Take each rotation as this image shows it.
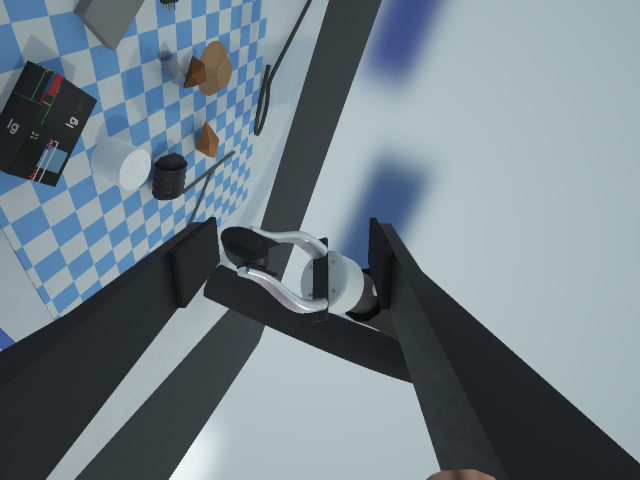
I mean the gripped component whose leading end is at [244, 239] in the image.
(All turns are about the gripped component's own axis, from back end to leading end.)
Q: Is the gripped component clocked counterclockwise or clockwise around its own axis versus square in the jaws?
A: Clockwise
